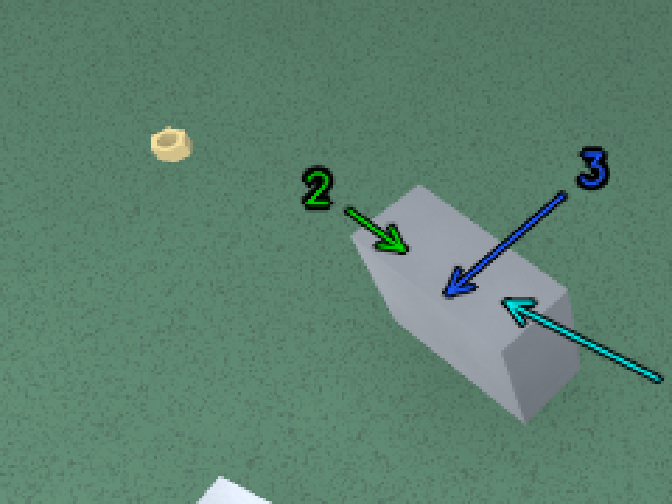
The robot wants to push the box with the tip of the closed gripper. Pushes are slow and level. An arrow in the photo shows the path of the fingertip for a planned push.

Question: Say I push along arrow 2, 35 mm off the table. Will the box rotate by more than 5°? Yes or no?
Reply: No

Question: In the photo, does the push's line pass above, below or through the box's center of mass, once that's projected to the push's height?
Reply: Through it

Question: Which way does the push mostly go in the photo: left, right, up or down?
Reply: right

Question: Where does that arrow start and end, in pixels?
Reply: From (348, 210) to (403, 249)
